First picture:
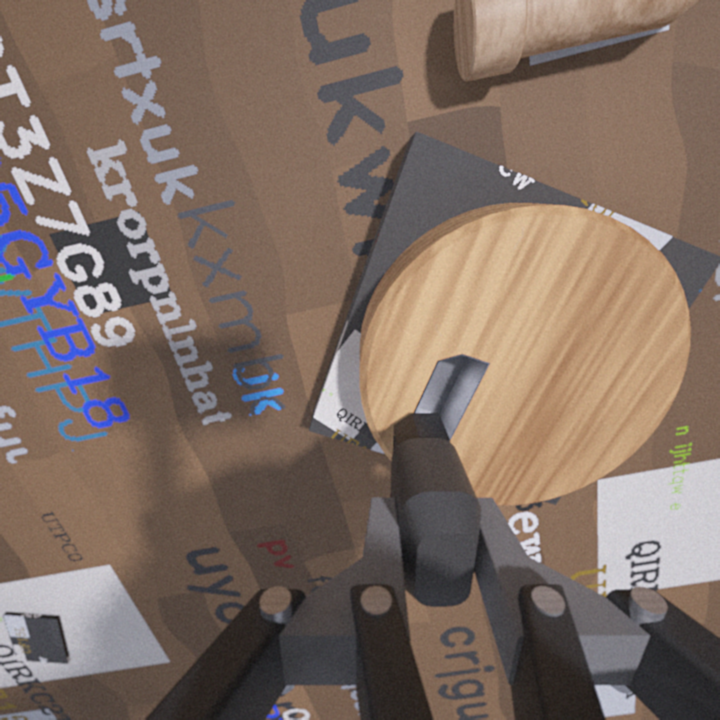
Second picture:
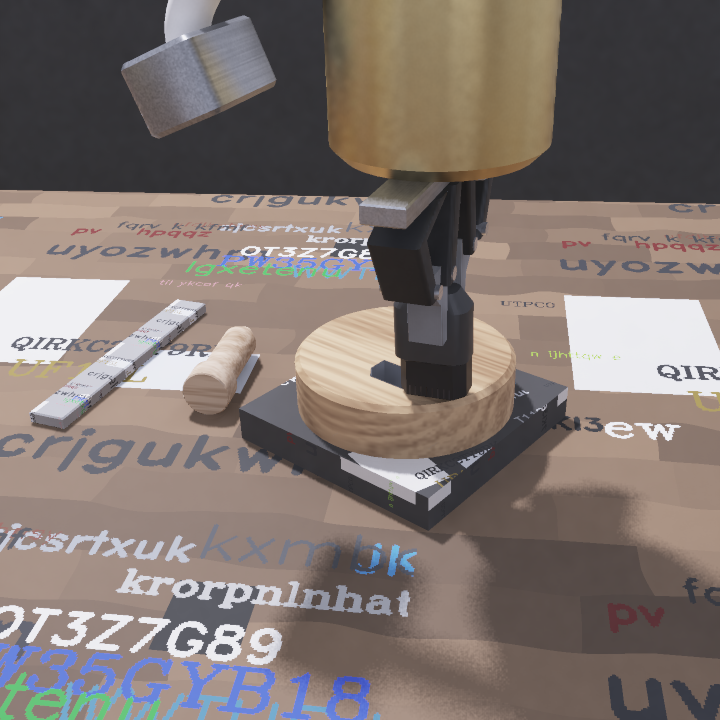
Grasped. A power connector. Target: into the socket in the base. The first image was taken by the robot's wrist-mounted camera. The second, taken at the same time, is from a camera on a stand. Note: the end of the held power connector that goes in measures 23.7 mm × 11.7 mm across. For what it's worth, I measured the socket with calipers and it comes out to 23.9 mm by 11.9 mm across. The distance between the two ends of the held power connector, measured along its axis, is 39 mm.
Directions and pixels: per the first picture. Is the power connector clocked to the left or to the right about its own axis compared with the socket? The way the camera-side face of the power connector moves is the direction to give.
Left
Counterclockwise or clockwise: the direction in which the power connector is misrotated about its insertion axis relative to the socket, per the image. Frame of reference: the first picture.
counterclockwise
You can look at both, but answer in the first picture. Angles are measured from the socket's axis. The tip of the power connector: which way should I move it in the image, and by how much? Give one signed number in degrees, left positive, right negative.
-2°
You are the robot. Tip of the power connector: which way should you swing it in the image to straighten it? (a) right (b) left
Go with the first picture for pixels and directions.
a
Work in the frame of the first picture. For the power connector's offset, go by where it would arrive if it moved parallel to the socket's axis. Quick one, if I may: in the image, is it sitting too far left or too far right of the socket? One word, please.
left
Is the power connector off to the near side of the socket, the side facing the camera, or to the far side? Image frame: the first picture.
far
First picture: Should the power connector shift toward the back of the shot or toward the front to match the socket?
Toward the front
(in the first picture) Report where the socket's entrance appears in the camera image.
[446, 396]
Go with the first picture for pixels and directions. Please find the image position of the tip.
[414, 451]
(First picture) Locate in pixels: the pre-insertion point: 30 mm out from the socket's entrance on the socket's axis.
[477, 469]
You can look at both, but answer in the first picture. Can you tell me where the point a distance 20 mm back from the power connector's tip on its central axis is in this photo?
[426, 501]
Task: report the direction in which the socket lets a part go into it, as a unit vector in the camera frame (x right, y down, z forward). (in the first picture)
[0.00, -0.38, 0.92]
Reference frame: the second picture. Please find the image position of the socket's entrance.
[399, 376]
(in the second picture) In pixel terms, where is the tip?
[434, 389]
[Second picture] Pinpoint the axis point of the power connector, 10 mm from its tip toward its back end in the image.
[434, 364]
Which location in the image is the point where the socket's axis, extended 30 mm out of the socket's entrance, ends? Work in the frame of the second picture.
[398, 301]
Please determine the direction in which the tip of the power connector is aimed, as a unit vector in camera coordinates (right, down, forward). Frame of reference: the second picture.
[0.05, 0.89, 0.45]
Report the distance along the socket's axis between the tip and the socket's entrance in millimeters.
1.7 mm
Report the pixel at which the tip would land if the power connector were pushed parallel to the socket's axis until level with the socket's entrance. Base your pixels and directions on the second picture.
[434, 394]
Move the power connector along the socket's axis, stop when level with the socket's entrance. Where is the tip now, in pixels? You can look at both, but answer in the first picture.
[413, 447]
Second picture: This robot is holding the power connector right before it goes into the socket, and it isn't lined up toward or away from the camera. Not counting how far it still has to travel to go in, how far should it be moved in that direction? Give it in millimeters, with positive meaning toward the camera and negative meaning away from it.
-12.3 mm
